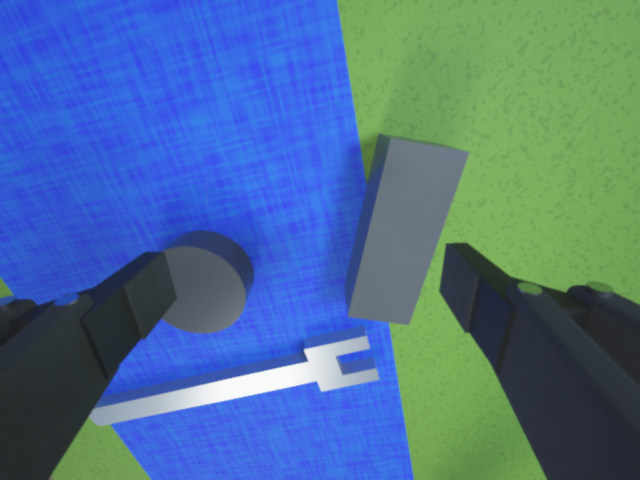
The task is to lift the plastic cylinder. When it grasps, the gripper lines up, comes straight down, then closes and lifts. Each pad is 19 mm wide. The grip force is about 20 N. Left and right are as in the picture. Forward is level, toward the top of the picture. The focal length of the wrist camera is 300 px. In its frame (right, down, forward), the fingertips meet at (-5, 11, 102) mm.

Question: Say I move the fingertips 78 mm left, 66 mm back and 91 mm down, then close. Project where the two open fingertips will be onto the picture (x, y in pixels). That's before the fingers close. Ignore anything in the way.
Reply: (140, 290) and (268, 287)

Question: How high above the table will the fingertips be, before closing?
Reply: 15 mm

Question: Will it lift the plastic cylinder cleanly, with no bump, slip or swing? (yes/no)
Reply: yes
